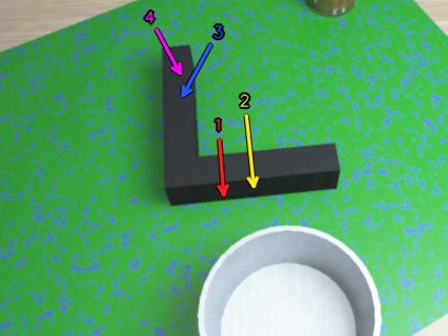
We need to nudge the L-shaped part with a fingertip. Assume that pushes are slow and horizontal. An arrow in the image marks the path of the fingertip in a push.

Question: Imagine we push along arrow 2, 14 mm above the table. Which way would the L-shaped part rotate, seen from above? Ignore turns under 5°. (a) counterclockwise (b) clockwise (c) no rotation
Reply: b
